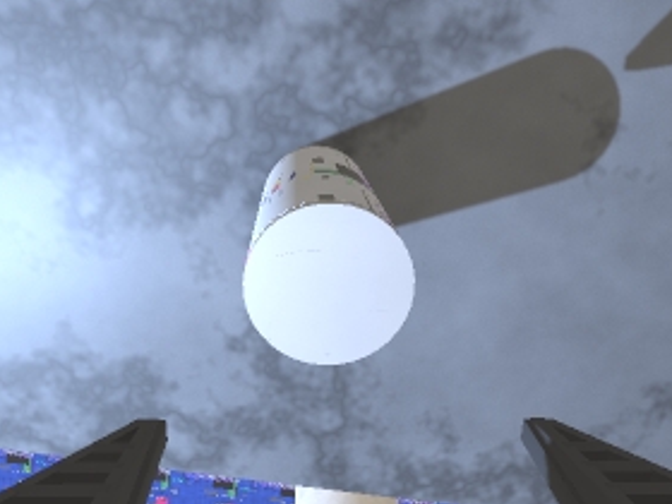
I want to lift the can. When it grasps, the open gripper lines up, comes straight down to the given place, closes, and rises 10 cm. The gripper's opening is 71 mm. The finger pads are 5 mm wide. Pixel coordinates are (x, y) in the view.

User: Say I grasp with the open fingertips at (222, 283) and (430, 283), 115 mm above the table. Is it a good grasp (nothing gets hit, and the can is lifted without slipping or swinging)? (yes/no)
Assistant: yes
